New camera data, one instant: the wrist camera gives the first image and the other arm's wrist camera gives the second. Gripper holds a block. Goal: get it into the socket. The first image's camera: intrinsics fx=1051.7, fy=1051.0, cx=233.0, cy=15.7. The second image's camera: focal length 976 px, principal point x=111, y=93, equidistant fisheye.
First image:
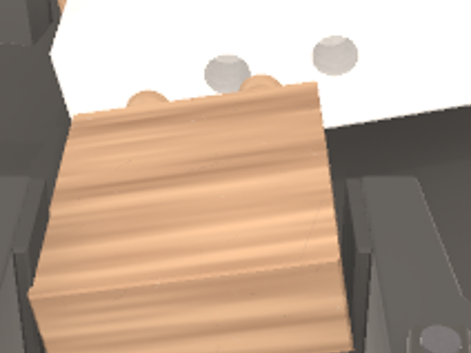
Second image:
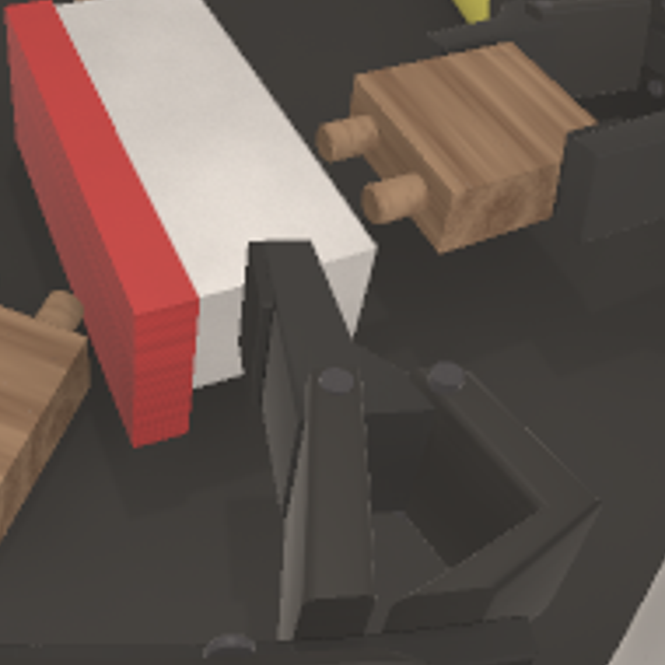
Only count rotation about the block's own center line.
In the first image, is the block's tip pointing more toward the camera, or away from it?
Away

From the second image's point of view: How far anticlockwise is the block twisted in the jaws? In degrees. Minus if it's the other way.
-9
